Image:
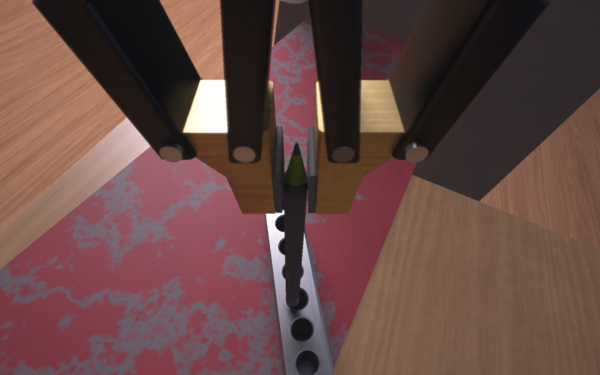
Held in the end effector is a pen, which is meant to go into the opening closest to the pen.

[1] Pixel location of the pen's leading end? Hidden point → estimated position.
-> (292,300)
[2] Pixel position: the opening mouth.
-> (297,298)
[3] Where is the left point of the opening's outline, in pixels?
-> (286,299)
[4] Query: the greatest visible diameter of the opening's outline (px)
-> 21
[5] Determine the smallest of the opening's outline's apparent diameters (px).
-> 21
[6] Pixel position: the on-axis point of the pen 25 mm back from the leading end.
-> (292,285)
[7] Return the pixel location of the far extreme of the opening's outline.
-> (296,288)
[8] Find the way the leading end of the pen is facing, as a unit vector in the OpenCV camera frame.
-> [-0.03, 0.58, 0.82]
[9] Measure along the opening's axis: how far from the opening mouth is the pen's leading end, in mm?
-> 2 mm
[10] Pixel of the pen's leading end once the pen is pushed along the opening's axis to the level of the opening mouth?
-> (292,301)
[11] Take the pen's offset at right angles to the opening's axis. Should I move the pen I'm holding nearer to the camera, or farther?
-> I should move it farther.
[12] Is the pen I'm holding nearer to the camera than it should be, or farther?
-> It's nearer than it should be.
